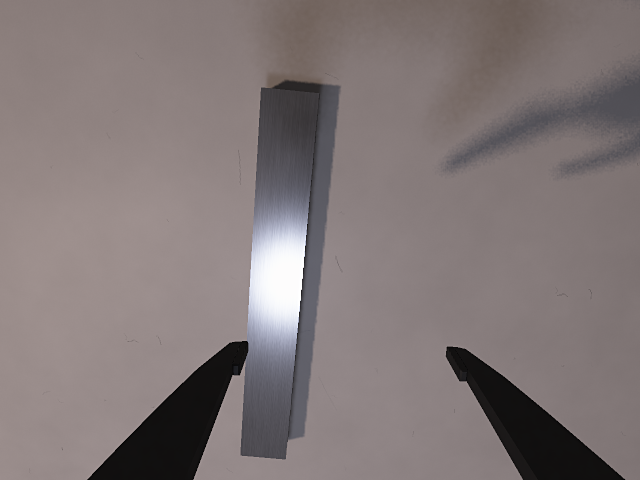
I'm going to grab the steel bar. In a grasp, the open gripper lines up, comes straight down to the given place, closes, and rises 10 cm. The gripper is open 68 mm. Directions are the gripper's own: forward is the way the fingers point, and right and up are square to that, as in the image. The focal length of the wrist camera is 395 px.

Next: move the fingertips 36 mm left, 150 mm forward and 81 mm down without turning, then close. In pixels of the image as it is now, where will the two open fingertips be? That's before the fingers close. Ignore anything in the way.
(240, 339) and (329, 342)

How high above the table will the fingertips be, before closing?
11 mm

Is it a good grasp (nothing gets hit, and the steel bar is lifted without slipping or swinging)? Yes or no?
No

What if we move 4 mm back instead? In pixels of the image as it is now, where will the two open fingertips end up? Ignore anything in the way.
(246, 352) and (449, 357)

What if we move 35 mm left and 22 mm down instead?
(152, 398) and (342, 403)

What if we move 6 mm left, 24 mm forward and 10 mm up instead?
(243, 292) and (414, 297)

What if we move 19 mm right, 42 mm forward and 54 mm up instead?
(309, 178) and (474, 183)

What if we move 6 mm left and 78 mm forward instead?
(263, 271) and (390, 274)

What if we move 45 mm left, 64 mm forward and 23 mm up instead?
(179, 234) and (318, 237)

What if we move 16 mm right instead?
(295, 347) and (492, 352)

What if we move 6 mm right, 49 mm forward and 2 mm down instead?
(280, 297) and (426, 301)
